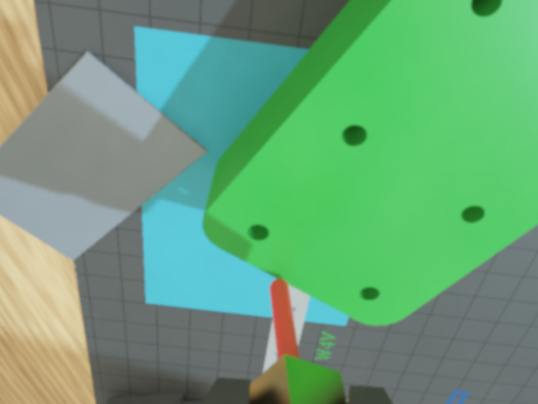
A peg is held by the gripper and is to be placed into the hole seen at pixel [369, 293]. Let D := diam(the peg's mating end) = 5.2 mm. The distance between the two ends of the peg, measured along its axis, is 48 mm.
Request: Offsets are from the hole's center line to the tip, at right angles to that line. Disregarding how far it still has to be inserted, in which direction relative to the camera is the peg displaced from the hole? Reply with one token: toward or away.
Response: toward
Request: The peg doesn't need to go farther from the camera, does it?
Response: Yes, it does.
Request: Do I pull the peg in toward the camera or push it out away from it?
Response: Push it out away from the camera, 6.1 mm.
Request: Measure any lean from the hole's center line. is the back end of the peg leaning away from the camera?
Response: yes
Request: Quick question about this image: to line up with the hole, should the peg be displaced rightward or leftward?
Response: It should be displaced rightward.
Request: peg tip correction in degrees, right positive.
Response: 9
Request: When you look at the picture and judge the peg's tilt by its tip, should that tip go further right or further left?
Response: The tip should go further right.
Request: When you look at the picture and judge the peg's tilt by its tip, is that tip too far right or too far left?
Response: The tip is too far left.
